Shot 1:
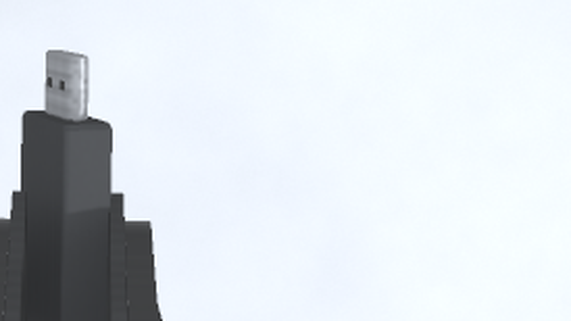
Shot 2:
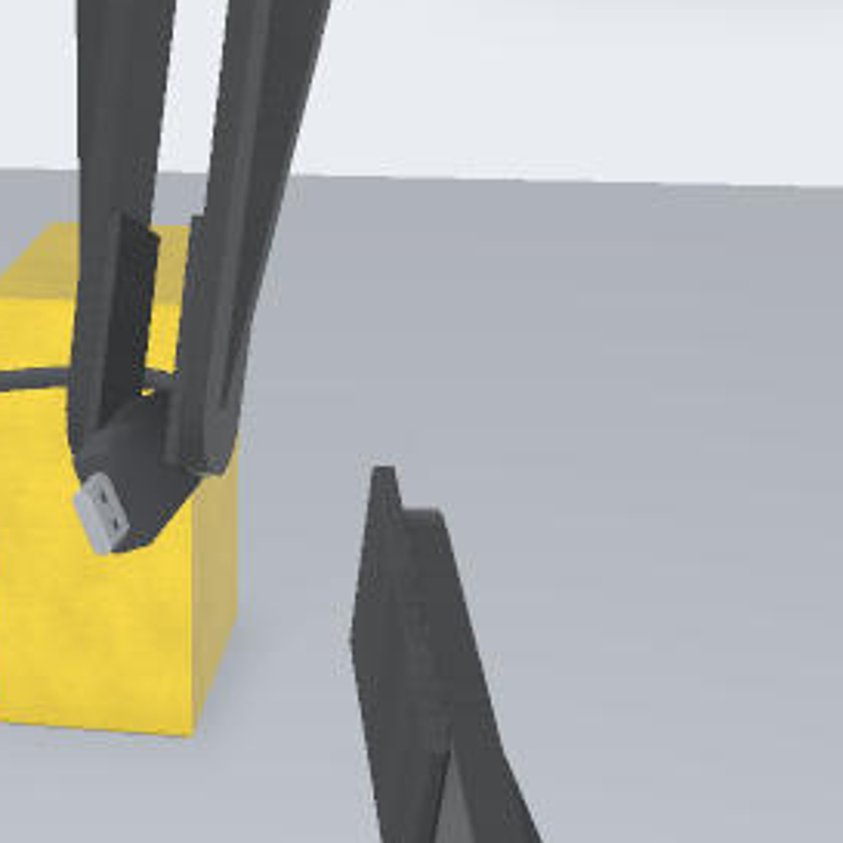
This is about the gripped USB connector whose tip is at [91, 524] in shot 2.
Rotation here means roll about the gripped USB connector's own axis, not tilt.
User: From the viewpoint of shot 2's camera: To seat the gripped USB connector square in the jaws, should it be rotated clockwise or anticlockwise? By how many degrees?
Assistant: clockwise, 23 deg
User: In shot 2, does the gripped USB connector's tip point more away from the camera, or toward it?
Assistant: toward
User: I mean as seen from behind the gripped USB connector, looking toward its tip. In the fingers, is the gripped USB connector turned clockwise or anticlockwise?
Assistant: clockwise
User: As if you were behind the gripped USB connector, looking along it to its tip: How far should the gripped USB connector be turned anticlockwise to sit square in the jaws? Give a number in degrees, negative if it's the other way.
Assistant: 23
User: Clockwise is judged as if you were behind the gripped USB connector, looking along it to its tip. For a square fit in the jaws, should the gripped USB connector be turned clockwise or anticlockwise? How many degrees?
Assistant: anticlockwise, 23 deg
